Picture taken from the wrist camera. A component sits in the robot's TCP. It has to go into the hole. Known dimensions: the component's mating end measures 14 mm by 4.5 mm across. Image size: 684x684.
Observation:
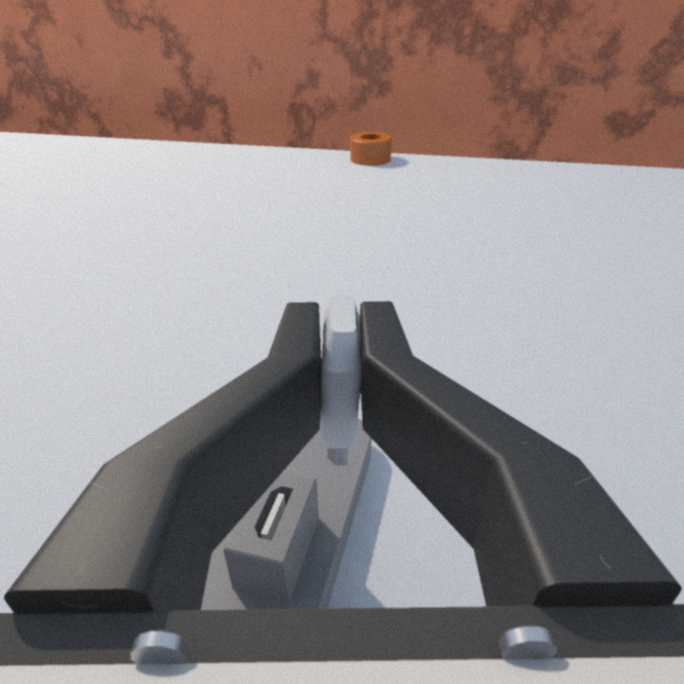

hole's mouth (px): (272, 511)
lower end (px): (336, 442)
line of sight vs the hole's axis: 37 degrees
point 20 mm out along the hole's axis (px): (264, 450)
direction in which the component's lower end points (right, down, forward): [-0.04, 0.79, 0.61]
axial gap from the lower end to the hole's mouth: 0.0121 m
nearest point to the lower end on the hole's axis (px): (268, 475)
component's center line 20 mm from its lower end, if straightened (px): (335, 374)
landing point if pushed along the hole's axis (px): (337, 476)

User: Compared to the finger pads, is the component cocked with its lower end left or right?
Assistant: left

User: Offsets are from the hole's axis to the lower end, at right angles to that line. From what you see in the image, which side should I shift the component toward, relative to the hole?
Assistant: The left

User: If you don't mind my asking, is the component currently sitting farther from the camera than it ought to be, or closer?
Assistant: farther

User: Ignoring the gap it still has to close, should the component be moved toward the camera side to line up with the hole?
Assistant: Yes

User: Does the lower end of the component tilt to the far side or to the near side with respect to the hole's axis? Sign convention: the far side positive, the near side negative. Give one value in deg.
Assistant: +2

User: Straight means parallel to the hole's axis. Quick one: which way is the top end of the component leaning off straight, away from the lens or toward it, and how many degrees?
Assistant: Toward the lens, 2°

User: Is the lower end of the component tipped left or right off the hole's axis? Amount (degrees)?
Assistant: 2 degrees left

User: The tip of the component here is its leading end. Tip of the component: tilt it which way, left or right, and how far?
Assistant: 2° to the right

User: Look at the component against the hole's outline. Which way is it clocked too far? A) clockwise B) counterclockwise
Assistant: B

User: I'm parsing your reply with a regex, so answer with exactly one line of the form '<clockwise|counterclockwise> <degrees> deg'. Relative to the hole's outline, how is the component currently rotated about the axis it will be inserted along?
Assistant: counterclockwise 15 deg
